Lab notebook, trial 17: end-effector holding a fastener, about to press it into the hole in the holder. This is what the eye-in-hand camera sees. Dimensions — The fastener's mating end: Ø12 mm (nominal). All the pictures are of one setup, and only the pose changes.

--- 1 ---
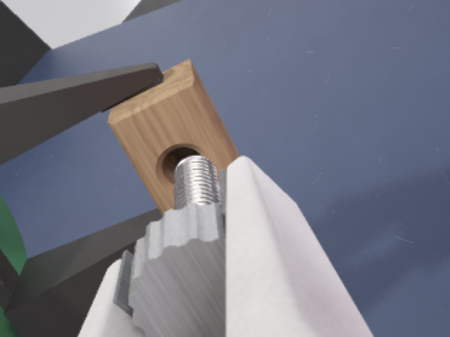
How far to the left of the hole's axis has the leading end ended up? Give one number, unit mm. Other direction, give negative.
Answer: -3
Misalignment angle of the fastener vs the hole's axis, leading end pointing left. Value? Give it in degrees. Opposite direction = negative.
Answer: -1
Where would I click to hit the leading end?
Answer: (195, 174)
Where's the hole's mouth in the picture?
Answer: (183, 169)
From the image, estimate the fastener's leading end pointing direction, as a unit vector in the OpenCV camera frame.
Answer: [-0.04, -0.38, 0.92]

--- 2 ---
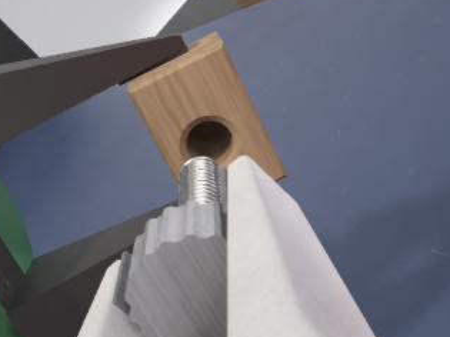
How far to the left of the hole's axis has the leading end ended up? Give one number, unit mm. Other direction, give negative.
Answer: 4
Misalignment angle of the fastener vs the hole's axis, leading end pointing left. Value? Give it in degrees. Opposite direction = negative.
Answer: -4
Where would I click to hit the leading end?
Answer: (201, 175)
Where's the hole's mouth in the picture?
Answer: (210, 145)
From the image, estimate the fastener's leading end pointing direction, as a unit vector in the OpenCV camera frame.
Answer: [0.00, -0.37, 0.93]

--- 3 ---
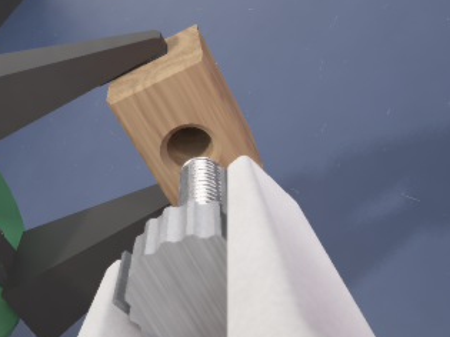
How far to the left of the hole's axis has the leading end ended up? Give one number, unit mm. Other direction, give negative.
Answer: -2
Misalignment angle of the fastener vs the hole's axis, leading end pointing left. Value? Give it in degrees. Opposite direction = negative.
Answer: -3
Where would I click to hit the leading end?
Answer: (201, 175)
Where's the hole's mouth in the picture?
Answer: (190, 151)
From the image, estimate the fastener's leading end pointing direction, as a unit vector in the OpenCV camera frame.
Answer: [0.00, -0.37, 0.93]

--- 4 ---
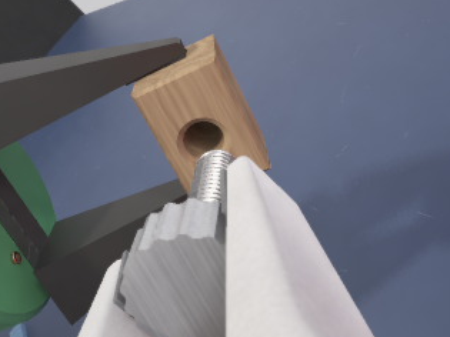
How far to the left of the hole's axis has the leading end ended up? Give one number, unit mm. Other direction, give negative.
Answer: -4
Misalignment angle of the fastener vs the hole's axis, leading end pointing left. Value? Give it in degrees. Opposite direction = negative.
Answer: -7
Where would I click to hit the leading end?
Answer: (218, 168)
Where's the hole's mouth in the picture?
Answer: (203, 142)
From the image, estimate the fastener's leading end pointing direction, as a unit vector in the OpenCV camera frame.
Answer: [0.12, -0.40, 0.91]

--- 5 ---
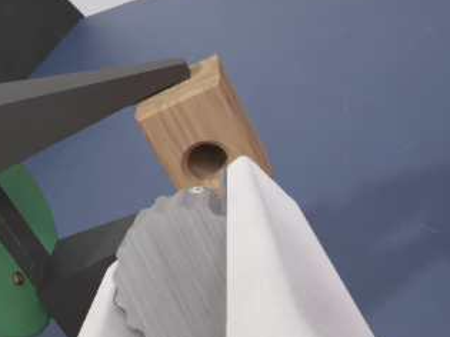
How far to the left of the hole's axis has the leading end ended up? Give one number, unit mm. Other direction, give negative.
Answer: 2
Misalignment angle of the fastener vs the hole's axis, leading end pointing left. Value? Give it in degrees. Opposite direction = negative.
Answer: -2
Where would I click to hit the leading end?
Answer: (200, 206)
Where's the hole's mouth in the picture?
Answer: (208, 165)
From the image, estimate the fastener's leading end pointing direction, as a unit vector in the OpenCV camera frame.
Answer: [0.04, -0.11, 0.99]

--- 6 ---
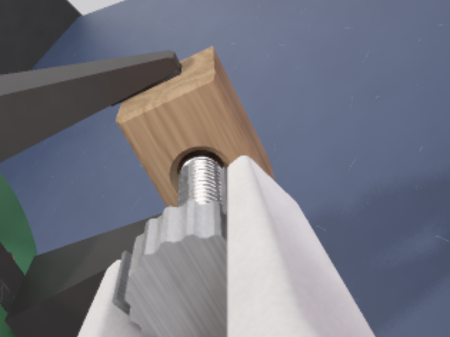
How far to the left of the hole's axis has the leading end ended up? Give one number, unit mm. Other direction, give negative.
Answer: 0
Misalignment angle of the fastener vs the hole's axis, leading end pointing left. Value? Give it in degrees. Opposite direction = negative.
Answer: 0
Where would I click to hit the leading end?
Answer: (201, 175)
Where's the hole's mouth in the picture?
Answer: (201, 175)
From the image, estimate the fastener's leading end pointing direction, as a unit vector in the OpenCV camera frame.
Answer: [0.00, -0.37, 0.93]

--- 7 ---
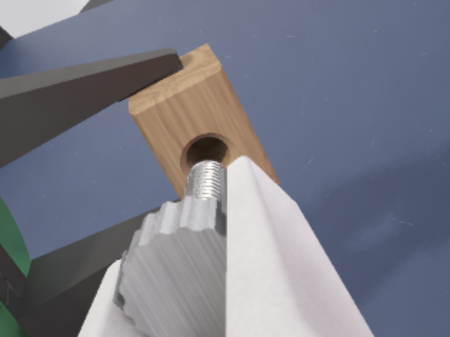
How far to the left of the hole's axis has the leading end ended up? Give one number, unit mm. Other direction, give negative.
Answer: 2
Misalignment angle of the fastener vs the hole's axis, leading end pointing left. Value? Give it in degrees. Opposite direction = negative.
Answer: -11
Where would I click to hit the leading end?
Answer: (209, 179)
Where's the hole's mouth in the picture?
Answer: (209, 160)
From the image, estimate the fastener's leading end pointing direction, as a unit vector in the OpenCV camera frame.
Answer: [0.07, -0.32, 0.94]

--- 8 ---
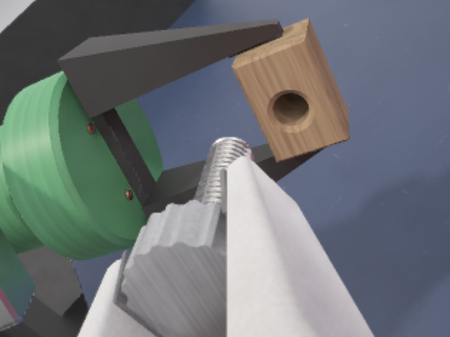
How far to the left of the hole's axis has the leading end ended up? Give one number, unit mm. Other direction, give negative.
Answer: 14
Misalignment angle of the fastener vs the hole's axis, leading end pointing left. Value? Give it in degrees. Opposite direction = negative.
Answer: 3
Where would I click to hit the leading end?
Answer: (231, 154)
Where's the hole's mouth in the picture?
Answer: (290, 111)
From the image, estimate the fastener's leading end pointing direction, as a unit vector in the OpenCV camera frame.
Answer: [0.19, -0.49, 0.85]
